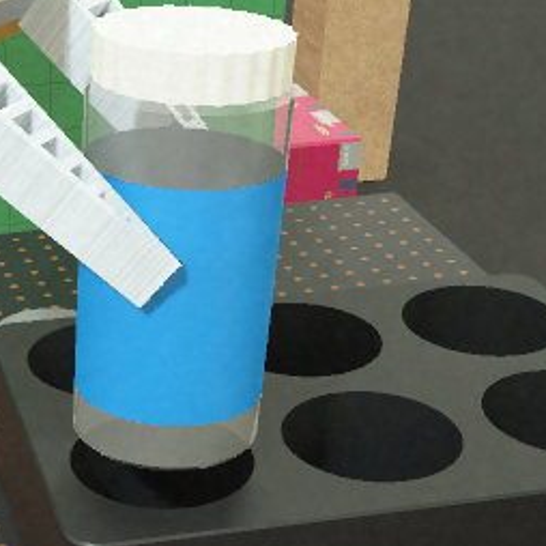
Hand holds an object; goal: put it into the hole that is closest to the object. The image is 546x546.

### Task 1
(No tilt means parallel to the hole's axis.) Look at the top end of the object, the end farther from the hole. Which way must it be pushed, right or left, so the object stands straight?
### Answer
Left
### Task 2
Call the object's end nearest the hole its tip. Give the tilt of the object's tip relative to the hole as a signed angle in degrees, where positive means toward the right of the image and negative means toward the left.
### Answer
-2°
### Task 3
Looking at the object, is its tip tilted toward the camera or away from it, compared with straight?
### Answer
toward
